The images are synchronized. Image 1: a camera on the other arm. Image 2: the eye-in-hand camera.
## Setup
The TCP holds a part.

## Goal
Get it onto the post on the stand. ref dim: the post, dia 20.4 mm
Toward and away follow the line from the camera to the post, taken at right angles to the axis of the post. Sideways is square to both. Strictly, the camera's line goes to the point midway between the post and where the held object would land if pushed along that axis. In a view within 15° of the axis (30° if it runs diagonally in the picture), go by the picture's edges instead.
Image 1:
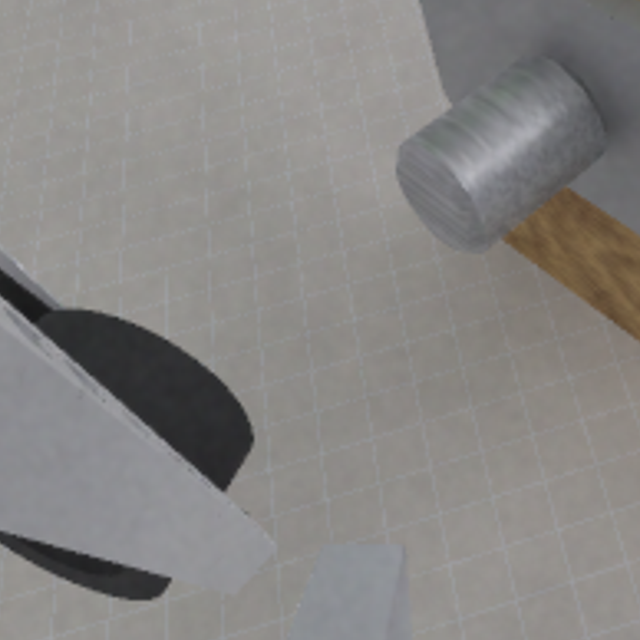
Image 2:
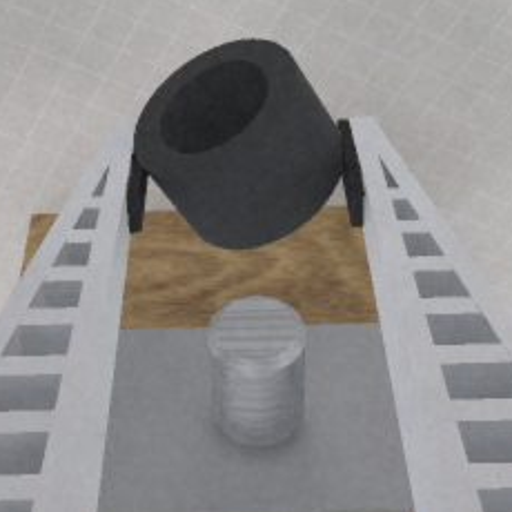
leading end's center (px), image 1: (145, 388)
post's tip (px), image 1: (431, 206)
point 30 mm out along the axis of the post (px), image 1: (262, 335)
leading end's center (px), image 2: (265, 177)
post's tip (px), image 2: (256, 327)
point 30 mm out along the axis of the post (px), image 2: (253, 226)
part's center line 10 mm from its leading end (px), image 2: (239, 142)
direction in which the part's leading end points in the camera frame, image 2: [0.47, 0.69, 0.55]
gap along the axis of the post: 46 mm
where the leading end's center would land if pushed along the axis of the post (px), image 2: (268, 339)
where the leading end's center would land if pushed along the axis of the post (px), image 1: (417, 184)

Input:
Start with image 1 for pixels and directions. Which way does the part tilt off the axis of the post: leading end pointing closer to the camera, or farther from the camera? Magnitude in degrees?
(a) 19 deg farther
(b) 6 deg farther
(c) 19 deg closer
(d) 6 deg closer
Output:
a

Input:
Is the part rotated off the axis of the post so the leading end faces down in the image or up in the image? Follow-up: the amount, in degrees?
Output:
18 deg up

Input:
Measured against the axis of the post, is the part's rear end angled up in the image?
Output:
no
